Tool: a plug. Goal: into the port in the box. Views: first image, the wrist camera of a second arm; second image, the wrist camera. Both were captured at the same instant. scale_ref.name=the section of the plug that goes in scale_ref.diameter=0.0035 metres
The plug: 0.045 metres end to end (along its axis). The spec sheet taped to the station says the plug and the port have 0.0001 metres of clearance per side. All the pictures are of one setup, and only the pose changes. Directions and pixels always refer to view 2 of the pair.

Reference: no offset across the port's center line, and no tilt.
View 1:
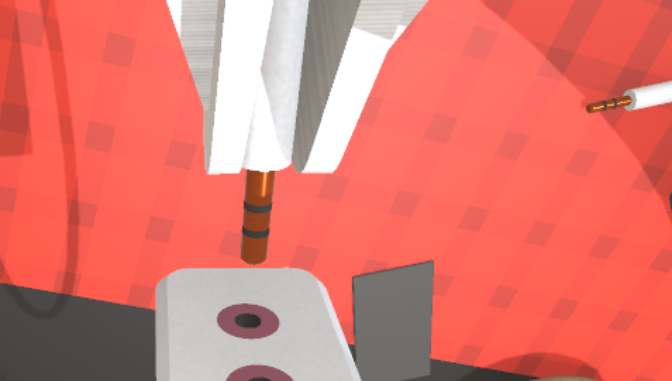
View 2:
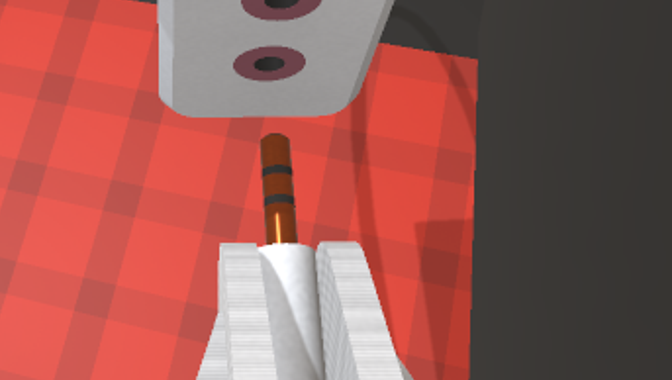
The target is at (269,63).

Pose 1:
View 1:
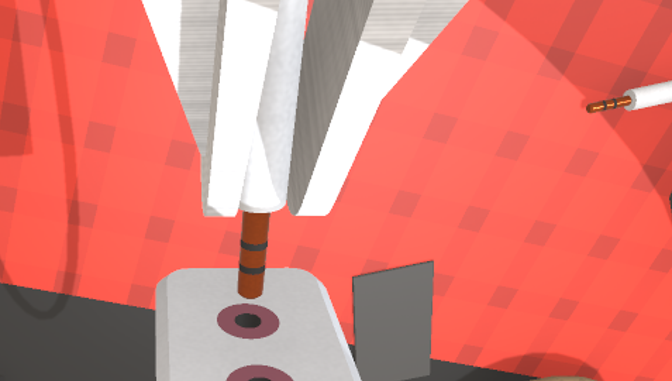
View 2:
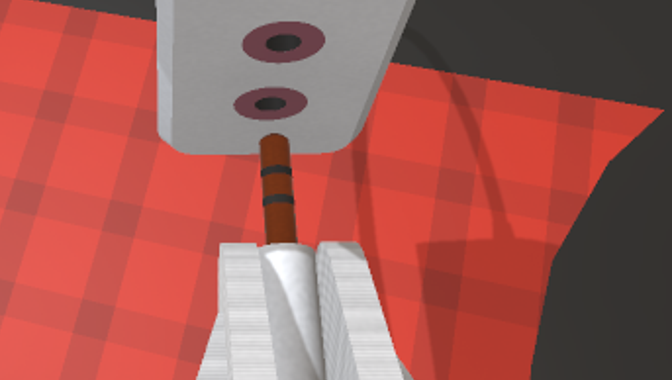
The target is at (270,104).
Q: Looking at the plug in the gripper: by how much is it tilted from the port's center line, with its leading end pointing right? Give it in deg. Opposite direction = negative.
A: 0

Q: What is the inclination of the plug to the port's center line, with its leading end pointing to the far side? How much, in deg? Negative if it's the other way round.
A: 0

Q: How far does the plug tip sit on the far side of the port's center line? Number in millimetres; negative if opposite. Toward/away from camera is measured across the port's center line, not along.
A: -0.1

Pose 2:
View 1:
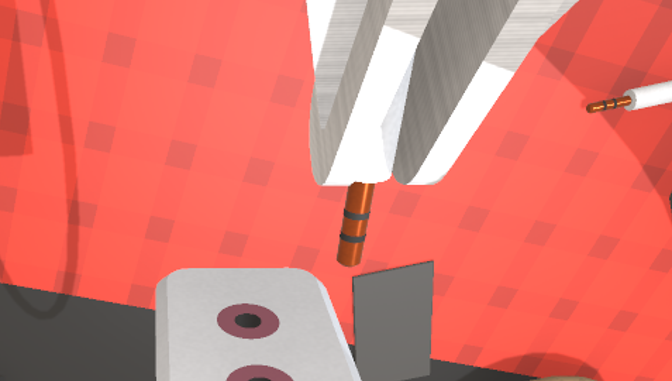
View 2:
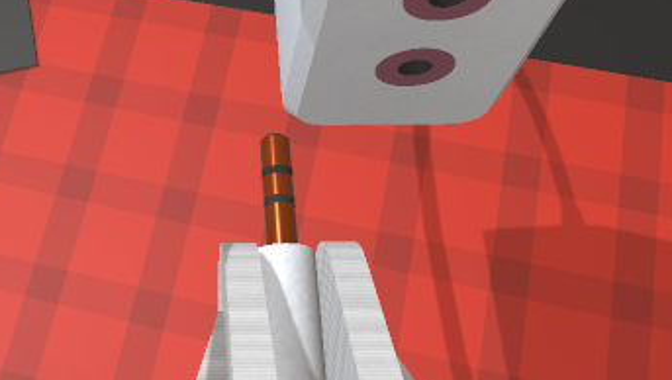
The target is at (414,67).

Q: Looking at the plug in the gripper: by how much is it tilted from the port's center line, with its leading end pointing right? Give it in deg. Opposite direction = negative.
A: 0

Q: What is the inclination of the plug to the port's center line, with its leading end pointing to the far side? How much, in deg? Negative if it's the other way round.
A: 0

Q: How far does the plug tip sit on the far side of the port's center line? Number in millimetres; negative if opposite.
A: 4.7

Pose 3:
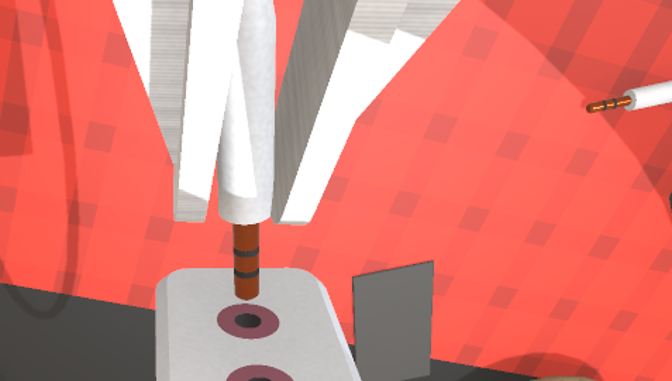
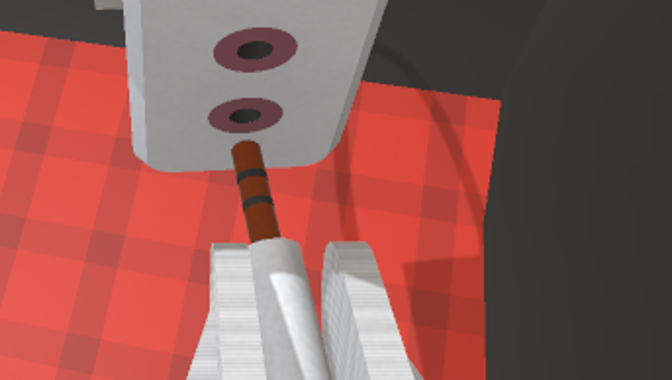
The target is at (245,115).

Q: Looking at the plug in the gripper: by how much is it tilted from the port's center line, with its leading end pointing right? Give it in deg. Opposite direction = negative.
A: -6

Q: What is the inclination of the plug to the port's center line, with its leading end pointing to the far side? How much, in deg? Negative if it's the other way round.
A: 5

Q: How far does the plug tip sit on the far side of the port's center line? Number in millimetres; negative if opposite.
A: 3.3

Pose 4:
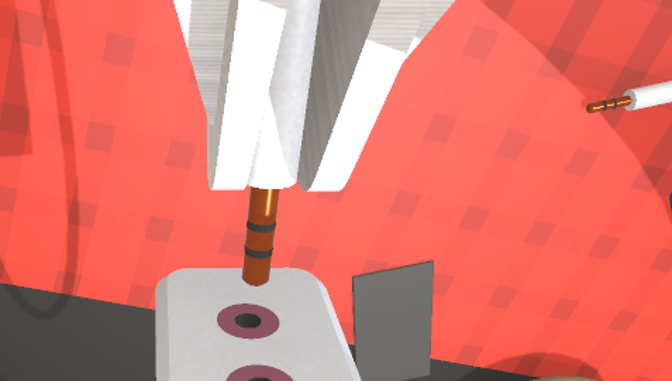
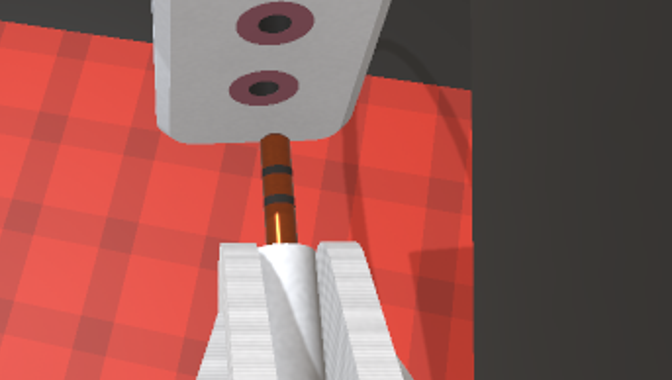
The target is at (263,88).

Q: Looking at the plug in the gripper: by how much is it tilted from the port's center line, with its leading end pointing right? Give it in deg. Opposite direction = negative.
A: 2

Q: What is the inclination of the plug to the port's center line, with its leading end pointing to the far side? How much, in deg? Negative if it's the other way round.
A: -2

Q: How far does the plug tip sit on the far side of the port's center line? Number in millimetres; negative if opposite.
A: -3.7

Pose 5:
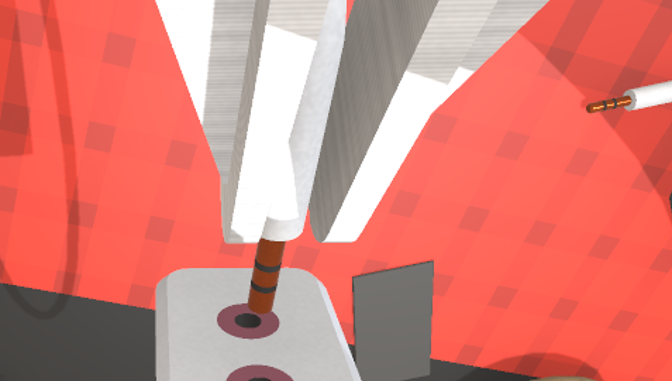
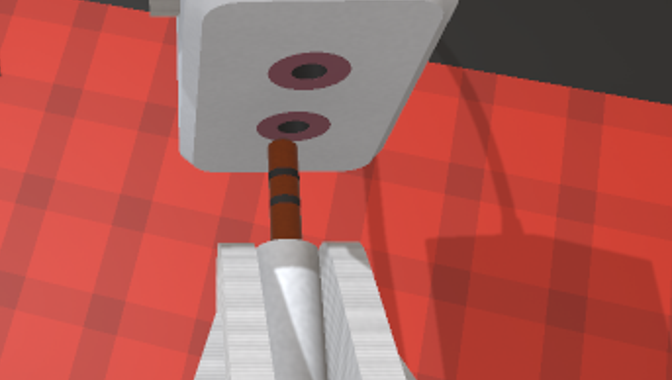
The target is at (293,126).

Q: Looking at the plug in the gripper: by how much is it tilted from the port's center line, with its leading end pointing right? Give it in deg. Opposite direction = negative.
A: 1

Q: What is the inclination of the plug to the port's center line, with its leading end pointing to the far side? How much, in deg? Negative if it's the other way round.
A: 8
